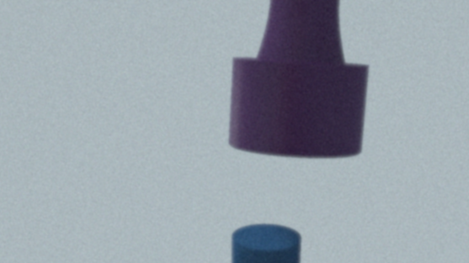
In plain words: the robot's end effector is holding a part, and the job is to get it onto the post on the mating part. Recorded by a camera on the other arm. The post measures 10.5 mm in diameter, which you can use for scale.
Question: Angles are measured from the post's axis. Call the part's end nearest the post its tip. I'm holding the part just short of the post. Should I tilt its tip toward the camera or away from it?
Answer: Away from the camera.
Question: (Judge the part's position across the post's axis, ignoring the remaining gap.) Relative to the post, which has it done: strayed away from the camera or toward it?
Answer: away
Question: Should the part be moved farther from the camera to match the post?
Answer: No
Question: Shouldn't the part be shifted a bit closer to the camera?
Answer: Yes
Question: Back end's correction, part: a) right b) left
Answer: b
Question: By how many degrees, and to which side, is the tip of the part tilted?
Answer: 2° to the left
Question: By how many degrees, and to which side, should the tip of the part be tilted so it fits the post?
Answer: 2° to the right
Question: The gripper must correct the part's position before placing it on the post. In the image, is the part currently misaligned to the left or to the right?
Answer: To the right
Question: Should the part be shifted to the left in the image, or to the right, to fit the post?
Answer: It should be shifted to the left.
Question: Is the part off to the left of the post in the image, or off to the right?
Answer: It's off to the right.
